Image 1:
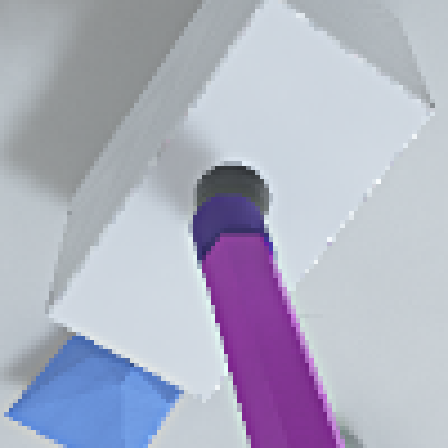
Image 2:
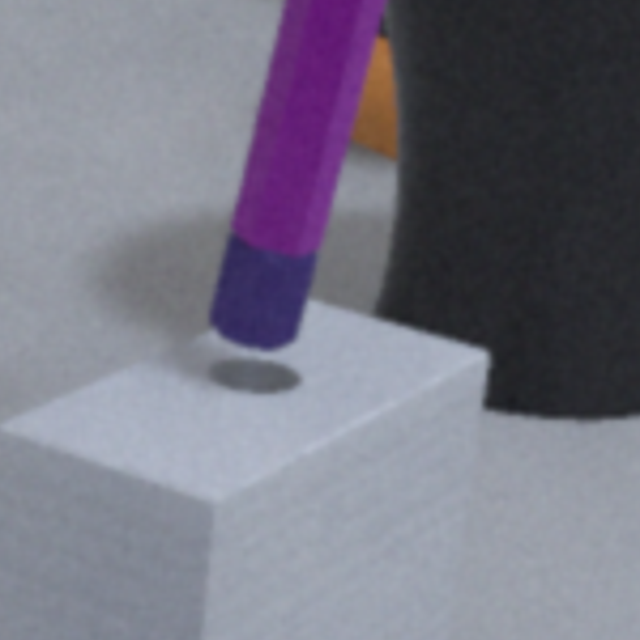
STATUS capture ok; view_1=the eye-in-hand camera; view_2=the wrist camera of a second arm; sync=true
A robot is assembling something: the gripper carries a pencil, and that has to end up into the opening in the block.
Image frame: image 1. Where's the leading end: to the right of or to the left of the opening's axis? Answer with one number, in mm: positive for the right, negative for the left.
-0.9

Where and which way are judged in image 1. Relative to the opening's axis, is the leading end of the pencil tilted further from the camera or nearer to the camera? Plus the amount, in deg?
nearer, 1°

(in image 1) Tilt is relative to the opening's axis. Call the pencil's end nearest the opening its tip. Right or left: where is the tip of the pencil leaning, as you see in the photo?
left

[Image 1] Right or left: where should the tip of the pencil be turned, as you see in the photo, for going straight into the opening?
right

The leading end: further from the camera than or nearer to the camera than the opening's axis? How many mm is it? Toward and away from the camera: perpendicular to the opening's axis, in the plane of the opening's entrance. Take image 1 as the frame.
further, 1.4 mm

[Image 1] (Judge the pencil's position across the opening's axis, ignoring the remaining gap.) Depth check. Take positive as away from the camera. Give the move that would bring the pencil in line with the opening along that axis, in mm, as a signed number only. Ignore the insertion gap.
-1.4

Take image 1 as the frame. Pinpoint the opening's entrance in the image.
[232, 198]

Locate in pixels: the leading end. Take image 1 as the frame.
[226, 224]

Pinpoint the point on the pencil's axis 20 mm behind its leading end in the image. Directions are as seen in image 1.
[250, 298]

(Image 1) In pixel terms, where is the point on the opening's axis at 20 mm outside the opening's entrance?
[233, 266]

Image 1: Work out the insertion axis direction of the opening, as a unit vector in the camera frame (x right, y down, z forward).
[-0.12, -0.55, 0.82]

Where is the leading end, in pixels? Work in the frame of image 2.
[250, 335]

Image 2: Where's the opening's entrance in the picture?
[254, 375]

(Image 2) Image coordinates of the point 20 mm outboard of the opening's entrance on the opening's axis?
[271, 199]

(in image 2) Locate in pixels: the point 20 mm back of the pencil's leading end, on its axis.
[294, 160]

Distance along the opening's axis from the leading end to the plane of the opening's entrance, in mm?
5.1 mm

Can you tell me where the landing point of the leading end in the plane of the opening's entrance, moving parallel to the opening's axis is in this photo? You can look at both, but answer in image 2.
[246, 379]

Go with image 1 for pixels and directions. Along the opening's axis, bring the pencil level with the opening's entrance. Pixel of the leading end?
[226, 208]
